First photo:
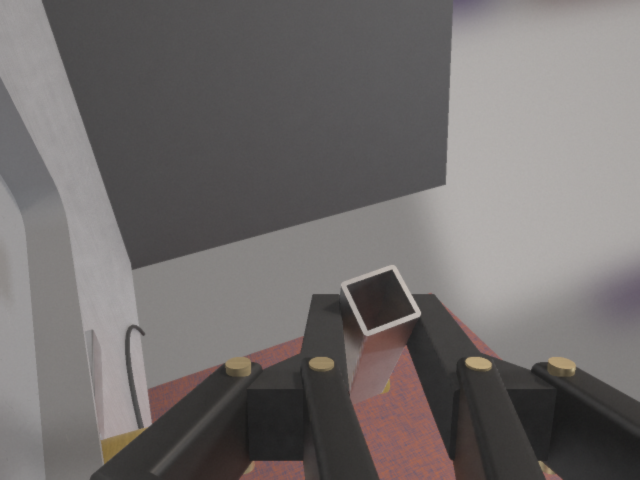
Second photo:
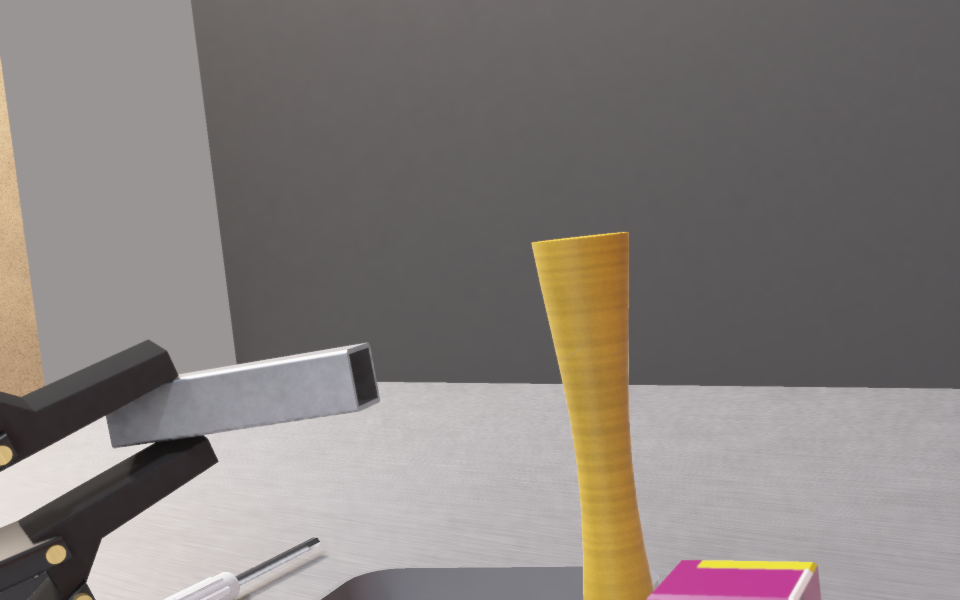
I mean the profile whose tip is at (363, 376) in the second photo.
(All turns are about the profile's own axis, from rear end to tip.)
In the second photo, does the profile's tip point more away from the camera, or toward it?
toward

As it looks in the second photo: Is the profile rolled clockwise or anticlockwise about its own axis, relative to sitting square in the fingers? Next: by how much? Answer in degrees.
22° clockwise

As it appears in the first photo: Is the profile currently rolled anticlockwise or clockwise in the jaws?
anticlockwise
